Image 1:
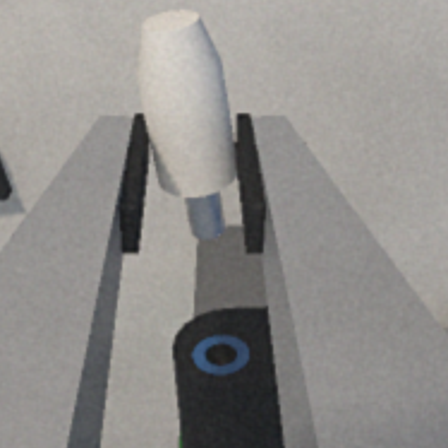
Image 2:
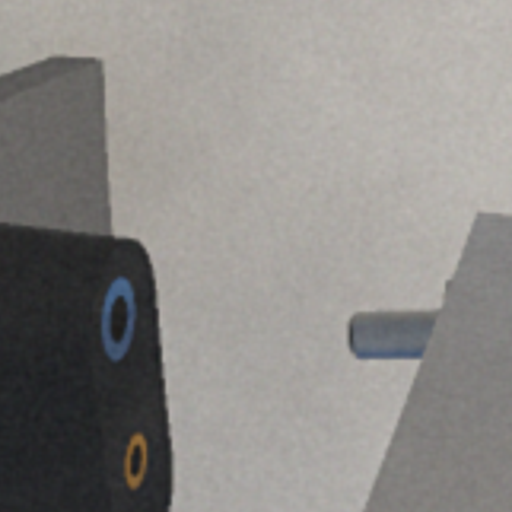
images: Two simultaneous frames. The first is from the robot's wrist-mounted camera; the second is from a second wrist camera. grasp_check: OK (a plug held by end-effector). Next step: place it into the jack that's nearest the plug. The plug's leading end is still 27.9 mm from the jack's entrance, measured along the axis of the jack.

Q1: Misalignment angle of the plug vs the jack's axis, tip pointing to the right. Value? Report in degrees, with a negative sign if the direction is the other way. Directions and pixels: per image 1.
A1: 6.1

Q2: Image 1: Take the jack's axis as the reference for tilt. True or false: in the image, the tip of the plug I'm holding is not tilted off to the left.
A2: True

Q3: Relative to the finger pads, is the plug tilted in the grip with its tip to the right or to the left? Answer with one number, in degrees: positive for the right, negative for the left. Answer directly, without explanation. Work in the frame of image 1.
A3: 8.9
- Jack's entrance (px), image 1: [221, 354]
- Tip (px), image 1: [209, 232]
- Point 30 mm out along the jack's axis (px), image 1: [215, 221]
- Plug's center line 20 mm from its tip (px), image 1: [188, 122]
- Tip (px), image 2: [351, 335]
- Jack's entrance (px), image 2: [118, 319]
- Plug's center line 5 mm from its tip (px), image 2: [395, 335]
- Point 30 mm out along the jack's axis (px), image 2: [369, 345]
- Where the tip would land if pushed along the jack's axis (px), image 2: [117, 311]
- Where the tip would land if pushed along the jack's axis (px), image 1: [215, 354]

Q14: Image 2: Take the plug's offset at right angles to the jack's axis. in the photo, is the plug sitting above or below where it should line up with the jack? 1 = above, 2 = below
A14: 1
